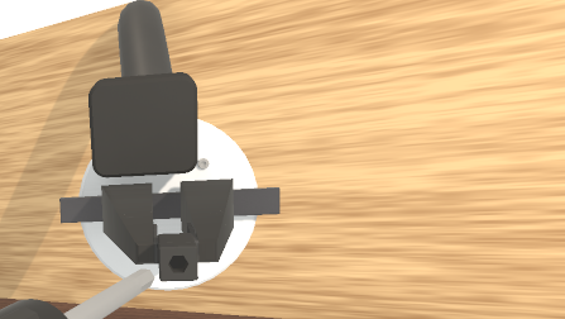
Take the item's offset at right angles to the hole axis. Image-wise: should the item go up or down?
Up
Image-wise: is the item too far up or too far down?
Too far down
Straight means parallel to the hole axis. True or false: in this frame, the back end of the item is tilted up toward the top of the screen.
False
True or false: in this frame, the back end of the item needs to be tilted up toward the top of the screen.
True
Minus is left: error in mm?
-8 mm
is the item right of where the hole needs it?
no
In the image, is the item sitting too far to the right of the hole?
No
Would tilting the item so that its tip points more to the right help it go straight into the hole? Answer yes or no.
no
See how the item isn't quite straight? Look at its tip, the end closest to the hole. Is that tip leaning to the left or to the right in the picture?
Right
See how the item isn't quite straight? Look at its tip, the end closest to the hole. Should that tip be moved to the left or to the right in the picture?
Left
